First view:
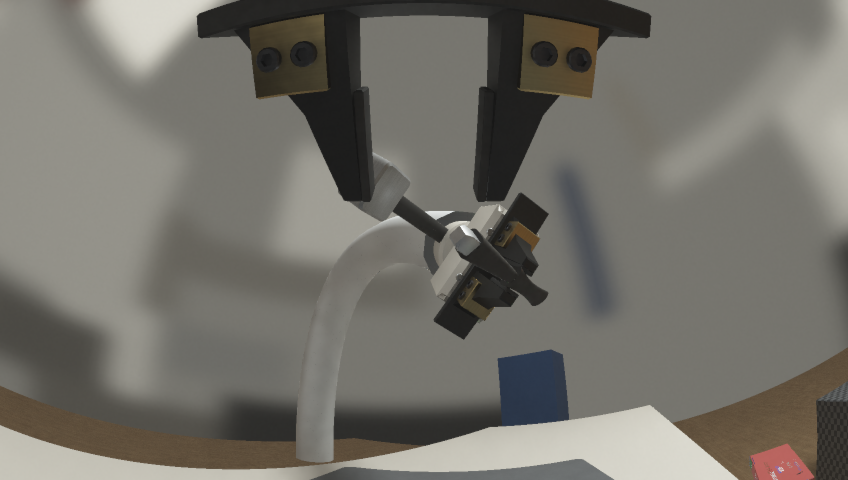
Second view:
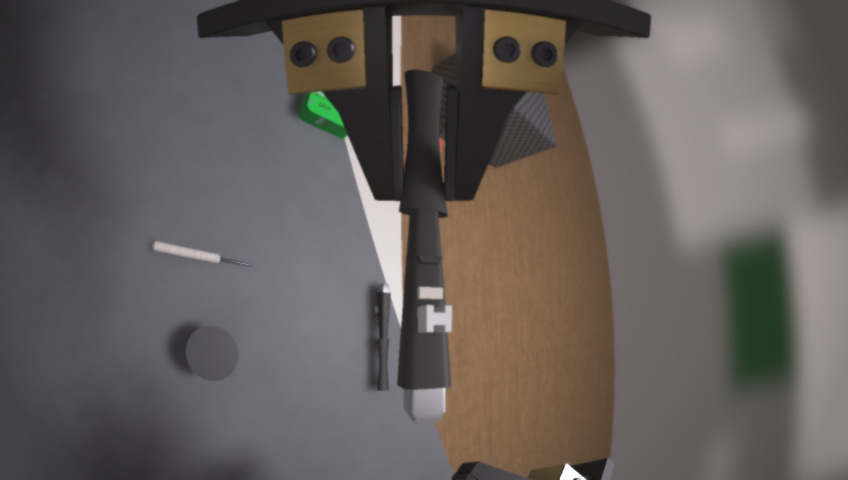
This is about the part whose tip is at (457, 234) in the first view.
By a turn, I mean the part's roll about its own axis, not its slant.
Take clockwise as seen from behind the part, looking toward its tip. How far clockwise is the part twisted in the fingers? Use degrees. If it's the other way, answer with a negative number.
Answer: -19
